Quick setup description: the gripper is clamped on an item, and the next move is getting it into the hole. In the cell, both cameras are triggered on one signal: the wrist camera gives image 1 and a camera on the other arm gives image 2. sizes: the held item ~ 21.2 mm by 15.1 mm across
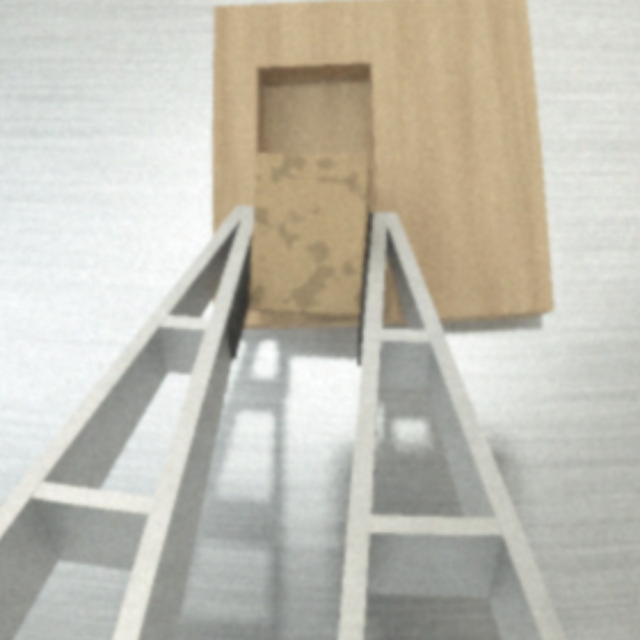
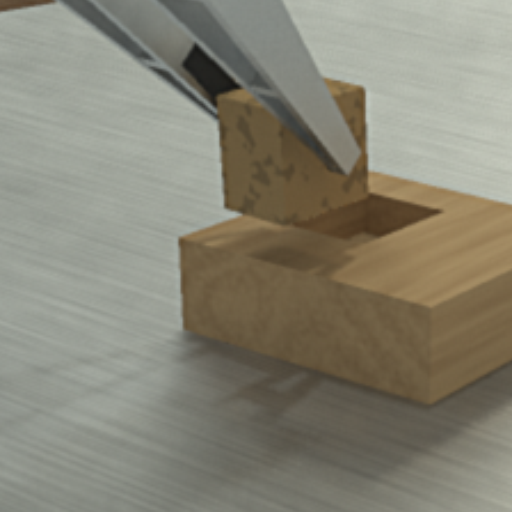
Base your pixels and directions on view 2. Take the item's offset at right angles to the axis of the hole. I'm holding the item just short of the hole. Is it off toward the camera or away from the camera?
It's off toward the camera.
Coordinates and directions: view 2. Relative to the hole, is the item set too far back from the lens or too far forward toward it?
Too far forward toward the lens, 16.1 mm.
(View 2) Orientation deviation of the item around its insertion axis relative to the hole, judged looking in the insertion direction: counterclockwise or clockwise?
clockwise
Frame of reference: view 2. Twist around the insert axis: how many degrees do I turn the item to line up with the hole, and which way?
5°, counterclockwise
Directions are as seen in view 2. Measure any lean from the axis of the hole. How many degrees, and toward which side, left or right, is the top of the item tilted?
2 degrees, left
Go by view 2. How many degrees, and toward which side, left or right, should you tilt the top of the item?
2 degrees, right
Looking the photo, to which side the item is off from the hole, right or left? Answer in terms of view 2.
Left
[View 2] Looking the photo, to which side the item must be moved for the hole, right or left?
Right
